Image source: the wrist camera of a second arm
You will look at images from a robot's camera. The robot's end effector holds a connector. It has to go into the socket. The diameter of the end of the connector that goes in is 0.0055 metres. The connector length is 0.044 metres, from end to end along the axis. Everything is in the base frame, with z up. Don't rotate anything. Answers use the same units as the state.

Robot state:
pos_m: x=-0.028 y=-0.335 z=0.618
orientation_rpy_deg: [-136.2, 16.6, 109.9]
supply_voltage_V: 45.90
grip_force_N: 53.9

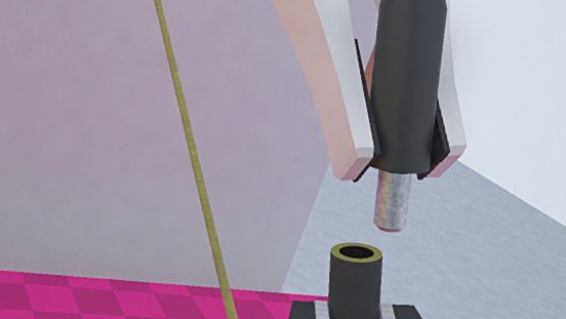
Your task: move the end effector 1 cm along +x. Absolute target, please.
x=-0.018 y=-0.335 z=0.618
